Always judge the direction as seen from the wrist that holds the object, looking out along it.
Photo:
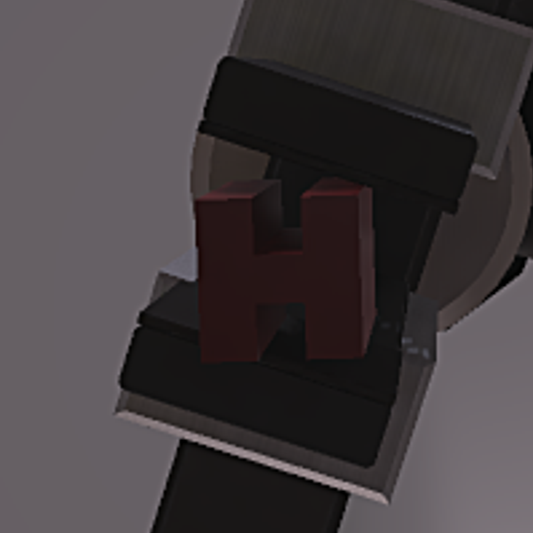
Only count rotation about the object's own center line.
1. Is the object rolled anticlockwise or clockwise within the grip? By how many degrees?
clockwise, 19.8°
